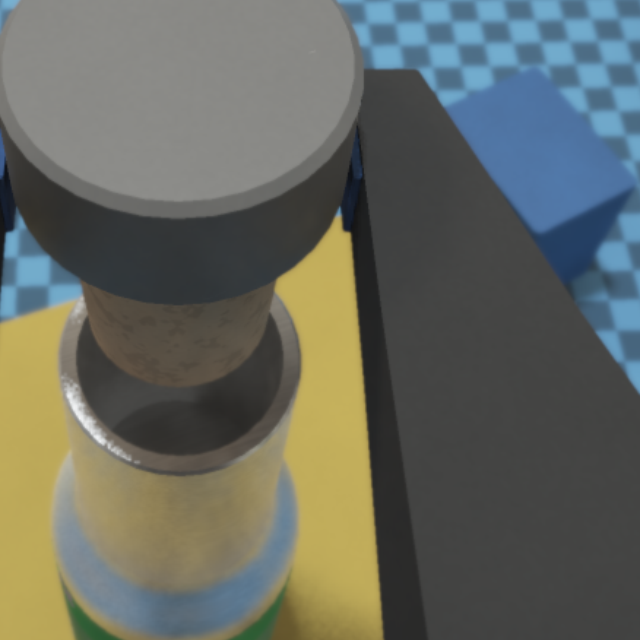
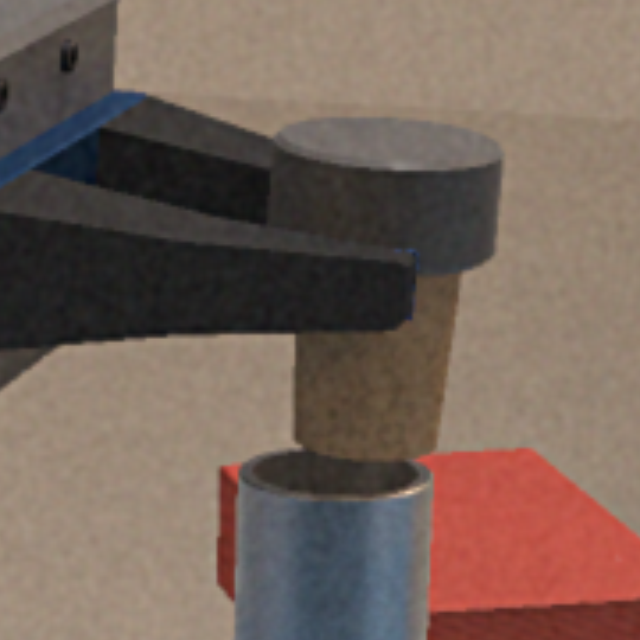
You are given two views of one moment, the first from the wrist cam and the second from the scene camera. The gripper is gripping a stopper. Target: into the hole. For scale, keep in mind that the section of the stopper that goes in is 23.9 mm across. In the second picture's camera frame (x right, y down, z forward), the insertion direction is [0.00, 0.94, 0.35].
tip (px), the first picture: [178, 302]
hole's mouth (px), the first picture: [179, 354]
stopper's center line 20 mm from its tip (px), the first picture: [178, 210]
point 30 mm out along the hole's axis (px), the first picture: [183, 228]
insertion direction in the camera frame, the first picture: [-0.01, 0.59, 0.81]
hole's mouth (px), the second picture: [335, 471]
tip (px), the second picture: [364, 441]
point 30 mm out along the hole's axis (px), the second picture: [342, 274]
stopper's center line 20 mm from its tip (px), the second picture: [375, 309]
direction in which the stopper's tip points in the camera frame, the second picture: [-0.04, 0.93, 0.35]
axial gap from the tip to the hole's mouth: 5.0 mm
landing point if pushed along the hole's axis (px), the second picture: [363, 473]
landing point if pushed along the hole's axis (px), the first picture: [177, 321]

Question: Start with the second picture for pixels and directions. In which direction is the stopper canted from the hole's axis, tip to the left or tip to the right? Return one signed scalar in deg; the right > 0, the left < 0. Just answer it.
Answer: -2

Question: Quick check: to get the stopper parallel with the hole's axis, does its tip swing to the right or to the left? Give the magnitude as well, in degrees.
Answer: 2° right

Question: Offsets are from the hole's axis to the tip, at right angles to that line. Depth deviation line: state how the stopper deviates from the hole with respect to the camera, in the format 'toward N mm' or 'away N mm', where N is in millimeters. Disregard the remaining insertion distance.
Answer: toward 0.7 mm

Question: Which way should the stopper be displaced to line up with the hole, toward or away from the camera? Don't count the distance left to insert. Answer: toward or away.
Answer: away

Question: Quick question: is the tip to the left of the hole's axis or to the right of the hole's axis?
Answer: right

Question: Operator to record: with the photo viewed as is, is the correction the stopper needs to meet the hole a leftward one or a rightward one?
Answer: Leftward

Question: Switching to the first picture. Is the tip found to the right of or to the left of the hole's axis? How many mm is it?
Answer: 0.4 mm left
